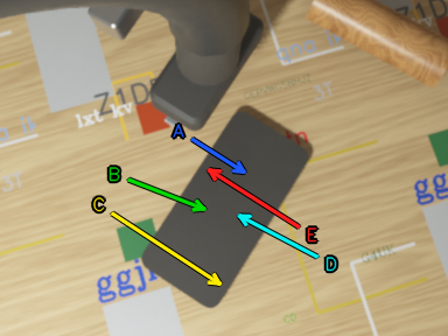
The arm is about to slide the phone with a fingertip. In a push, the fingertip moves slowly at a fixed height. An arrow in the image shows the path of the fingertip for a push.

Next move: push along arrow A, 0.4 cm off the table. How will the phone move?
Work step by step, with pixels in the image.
The push goes from (192, 139) to (243, 171).
In the image, it goes mostly right.
The center of mass is at (226, 207).
The push's line passes above the center of mass.
Pushing right, above the center of mass, turns it clockwise.
Answer: It slides, and turns clockwise by about 20° (seen from above).
